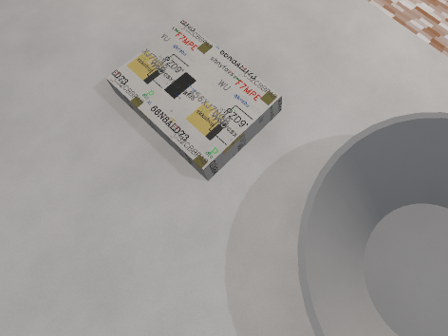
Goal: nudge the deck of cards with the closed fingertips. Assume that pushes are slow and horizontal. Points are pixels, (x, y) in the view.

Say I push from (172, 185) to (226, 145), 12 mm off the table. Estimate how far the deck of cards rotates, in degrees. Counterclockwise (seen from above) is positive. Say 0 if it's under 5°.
23
